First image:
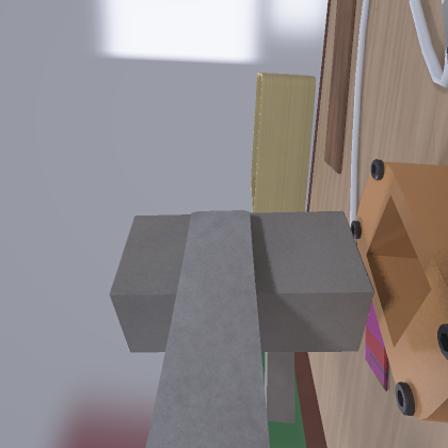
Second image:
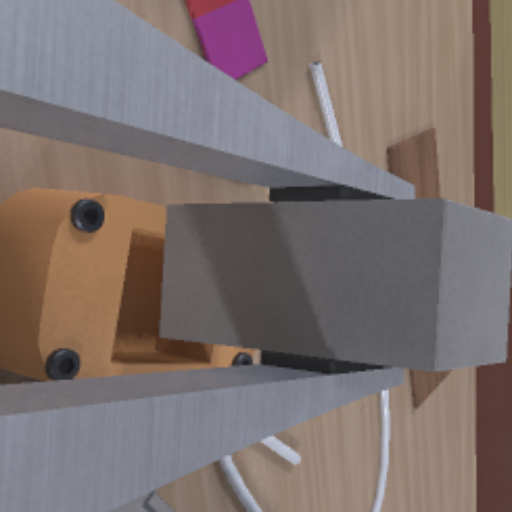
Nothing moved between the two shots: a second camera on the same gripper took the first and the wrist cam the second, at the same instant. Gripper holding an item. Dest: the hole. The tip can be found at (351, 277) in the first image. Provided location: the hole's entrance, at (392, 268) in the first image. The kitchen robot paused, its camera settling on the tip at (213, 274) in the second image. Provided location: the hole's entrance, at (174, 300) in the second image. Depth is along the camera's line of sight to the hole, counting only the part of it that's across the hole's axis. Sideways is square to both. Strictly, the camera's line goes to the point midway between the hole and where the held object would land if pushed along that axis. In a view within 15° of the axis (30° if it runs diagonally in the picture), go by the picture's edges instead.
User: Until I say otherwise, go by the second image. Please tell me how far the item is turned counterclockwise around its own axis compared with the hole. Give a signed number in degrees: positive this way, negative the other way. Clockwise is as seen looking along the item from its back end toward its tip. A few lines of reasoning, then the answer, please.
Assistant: Across its tip, its midline runs from (209, 333) to (216, 214)
Matched to the hole, that would run from (206, 333) to (219, 215)
So it's rolled about 4° counterclockwise
So: 4
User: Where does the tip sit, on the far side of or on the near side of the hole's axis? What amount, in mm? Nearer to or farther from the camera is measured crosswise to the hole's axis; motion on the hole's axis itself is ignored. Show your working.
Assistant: The second image: tip at (213, 274), hole at (174, 300)
The first image: tip at (351, 277), hole at (392, 268)
Let g be the gap along the axis, d the offset away from the second image's camera, and s the offset downward in the second image
s ≈ -7.3 mm
In the second image it looks 6.7 mm out along the axis: 0.68 g + 0.73 d + 0.02 s = 6.7
In the first image it looks 3.5 mm across the axis (down is positive): -0.84 d - 0.55 s = 3.5
Solving: g = 9.4 mm, d = 0.6 mm
So: 0.6 mm to the far side
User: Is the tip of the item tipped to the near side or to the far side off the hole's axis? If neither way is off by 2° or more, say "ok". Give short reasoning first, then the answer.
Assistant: Tip at (213, 274)
50 mm back along its center line: (402, 284)
If it were straight, that would be at (408, 304)
The difference has a component of 8.0 px to the near side
At about 2.6 px/mm, that's 8.0 / 2.6 = 3.1 mm
Its back end leans asin(3.1 / 50) = 4° that way, so its tip points to the far side
So: far side
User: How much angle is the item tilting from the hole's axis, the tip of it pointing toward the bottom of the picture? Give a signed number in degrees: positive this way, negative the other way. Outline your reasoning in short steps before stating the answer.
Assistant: Tip at (213, 274)
50 mm back along its center line: (402, 284)
If it were straight, that would be at (408, 304)
The difference has a component of 18.5 px toward the top of the picture
At about 5.37 px/mm, that's 18.5 / 5.37 = 3.4 mm
Its back end leans asin(3.4 / 50) = 4° that way, so its tip points toward the bottom of the picture
So: 4
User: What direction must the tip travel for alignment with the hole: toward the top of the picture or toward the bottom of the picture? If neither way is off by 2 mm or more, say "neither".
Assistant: down
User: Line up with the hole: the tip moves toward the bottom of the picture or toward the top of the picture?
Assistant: down
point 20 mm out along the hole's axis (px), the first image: (319, 262)
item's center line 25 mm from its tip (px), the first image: (266, 279)
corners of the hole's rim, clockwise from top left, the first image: (390, 194), (431, 289), (393, 348), (366, 254)
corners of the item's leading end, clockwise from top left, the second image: (166, 206), (258, 221), (252, 332), (159, 335)
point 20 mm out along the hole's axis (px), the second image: (241, 313)
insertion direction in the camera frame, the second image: [-0.88, -0.13, 0.46]
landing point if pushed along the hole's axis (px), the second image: (182, 269)
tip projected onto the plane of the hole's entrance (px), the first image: (384, 280)
